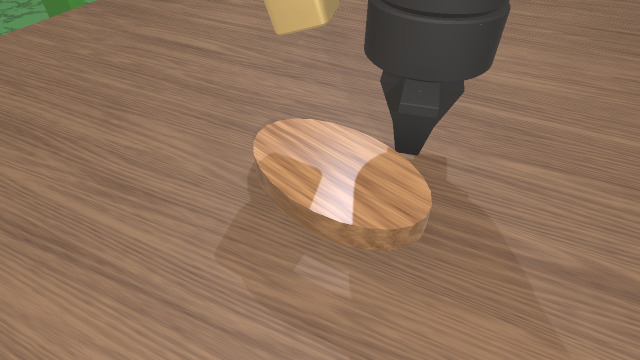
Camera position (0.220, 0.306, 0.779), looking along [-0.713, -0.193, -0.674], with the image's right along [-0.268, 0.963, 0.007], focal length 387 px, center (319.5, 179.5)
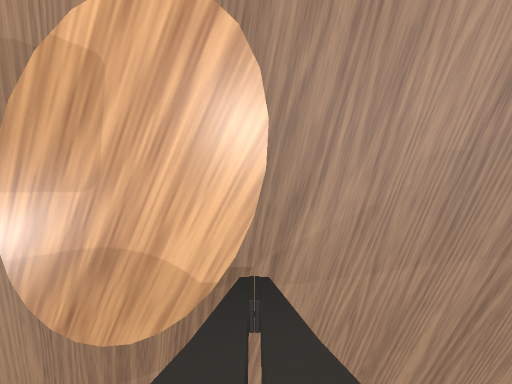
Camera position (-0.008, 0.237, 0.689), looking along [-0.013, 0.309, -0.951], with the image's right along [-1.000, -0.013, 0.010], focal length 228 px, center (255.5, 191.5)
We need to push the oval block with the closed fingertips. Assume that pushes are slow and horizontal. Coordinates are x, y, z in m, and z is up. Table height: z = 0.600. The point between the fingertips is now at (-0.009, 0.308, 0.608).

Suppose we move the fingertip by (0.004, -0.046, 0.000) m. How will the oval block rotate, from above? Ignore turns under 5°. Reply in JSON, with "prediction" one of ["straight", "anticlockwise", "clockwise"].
{"prediction": "anticlockwise"}
